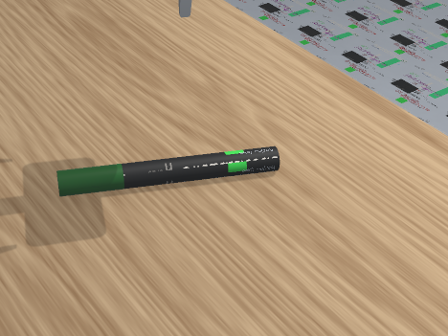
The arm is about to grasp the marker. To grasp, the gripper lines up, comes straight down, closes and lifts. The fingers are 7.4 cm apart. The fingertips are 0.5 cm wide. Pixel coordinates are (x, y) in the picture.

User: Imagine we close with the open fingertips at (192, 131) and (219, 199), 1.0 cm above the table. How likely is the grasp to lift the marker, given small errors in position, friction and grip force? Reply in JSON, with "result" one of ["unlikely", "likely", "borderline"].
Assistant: {"result": "borderline"}
